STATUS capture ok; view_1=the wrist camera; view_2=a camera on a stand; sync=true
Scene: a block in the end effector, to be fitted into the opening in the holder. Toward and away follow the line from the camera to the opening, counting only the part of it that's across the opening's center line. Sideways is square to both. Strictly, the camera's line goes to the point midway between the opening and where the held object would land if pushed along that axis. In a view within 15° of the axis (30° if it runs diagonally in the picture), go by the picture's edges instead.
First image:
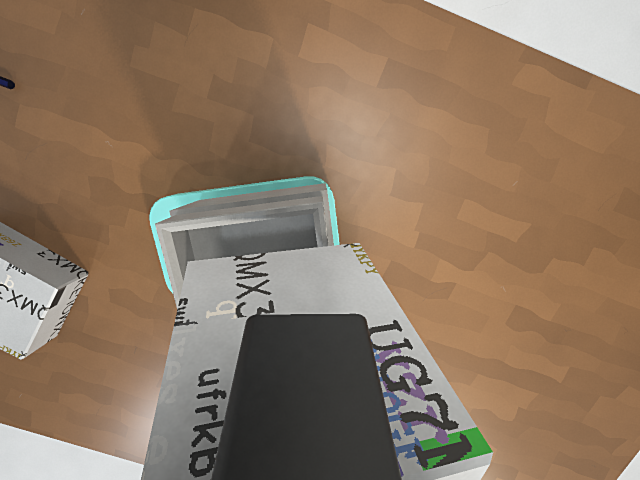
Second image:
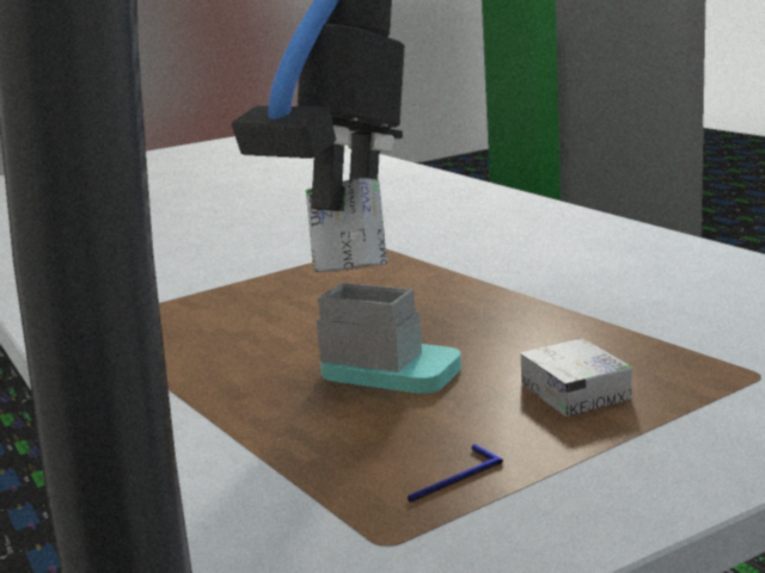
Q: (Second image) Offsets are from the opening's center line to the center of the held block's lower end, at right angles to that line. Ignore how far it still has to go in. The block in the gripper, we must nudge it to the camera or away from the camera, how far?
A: To the camera, 10 mm.
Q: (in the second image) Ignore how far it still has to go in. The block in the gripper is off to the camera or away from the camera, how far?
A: Away from the camera, 10 mm.
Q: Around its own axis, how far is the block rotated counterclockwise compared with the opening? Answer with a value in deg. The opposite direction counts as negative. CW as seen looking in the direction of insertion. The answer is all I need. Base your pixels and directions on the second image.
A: -7
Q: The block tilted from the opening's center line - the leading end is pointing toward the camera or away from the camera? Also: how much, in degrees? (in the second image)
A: 21 degrees toward
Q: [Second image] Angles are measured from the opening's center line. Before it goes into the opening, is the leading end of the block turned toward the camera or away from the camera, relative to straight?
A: toward
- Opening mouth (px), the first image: [246, 258]
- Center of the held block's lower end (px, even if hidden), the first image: [279, 281]
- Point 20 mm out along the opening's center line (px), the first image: [230, 281]
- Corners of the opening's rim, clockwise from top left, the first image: [168, 233], [312, 214], [322, 283], [184, 299]
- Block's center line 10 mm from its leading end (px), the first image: [283, 304]
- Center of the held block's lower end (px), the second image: [350, 268]
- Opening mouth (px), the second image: [365, 293]
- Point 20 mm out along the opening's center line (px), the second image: [363, 264]
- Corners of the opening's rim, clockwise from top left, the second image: [325, 295], [343, 284], [406, 290], [389, 302]
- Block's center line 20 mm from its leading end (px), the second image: [347, 239]
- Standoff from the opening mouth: 15 mm
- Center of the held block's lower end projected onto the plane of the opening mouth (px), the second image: [352, 289]
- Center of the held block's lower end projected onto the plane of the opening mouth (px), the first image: [284, 264]
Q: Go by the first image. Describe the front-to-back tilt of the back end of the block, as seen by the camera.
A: Leaning away from the camera
